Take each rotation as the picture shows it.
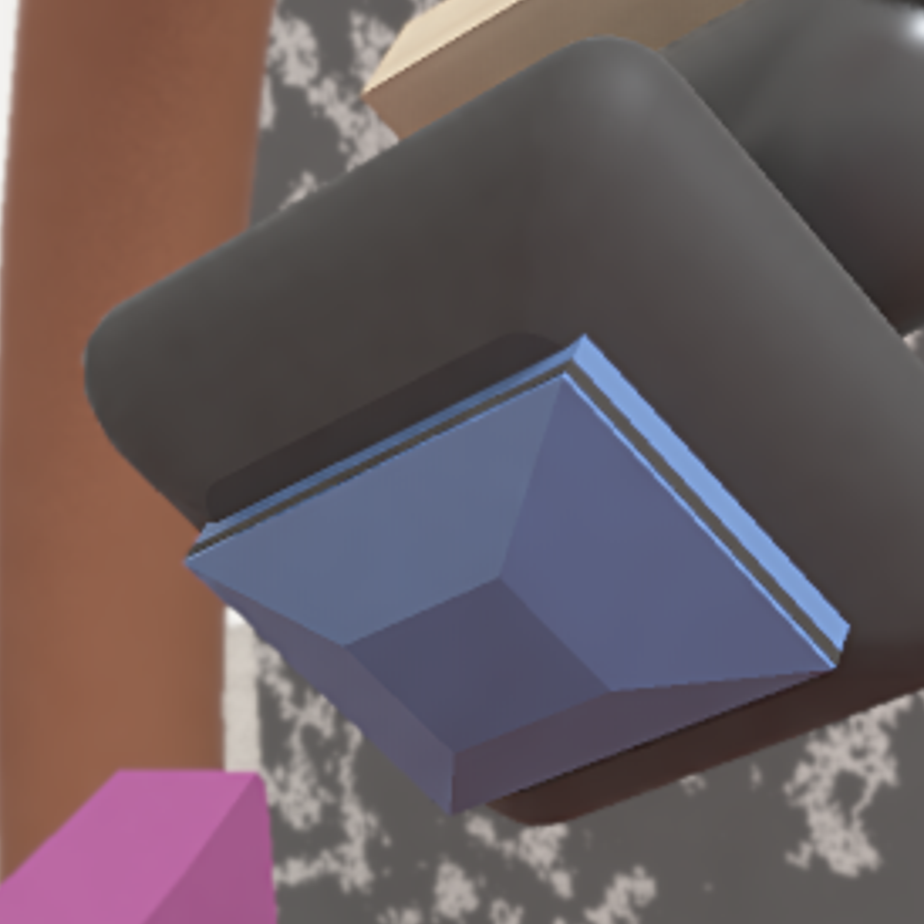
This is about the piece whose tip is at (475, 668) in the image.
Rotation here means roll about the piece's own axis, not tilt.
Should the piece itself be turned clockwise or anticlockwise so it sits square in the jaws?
Anticlockwise
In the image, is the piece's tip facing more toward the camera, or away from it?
Toward
